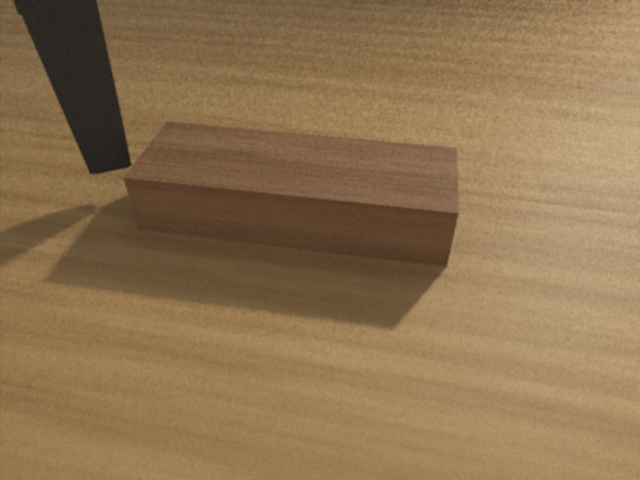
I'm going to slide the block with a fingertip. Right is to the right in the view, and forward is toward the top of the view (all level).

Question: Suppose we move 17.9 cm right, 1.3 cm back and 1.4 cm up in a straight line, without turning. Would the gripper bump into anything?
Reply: Yes
